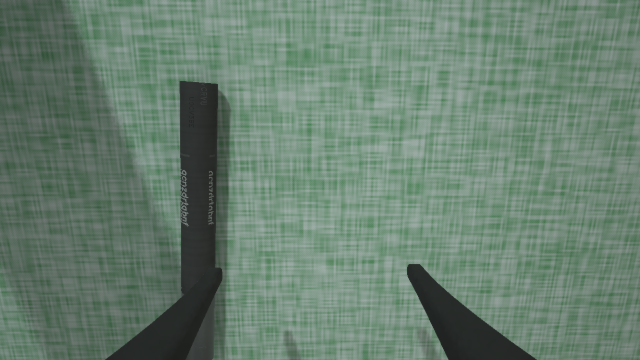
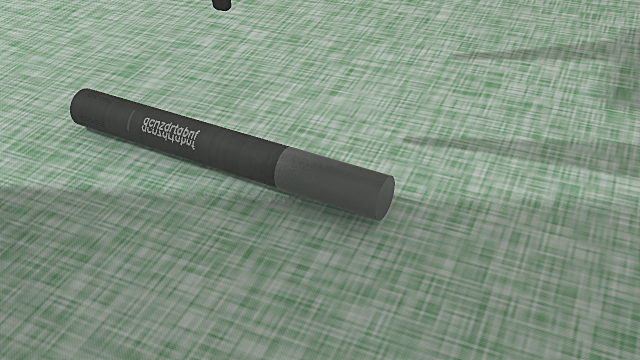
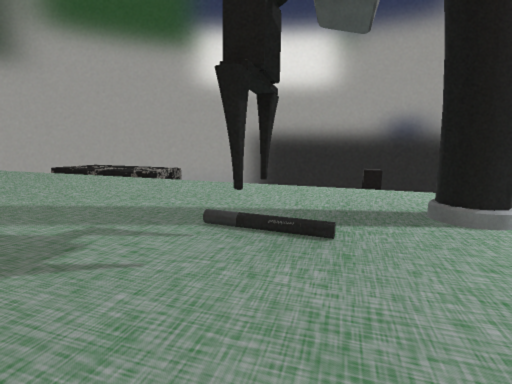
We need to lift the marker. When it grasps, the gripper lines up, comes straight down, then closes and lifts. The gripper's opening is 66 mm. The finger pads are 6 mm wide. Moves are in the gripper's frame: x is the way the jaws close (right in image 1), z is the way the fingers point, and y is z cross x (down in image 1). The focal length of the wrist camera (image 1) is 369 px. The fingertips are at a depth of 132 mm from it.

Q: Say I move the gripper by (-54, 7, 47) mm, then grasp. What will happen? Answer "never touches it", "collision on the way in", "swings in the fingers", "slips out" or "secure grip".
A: secure grip
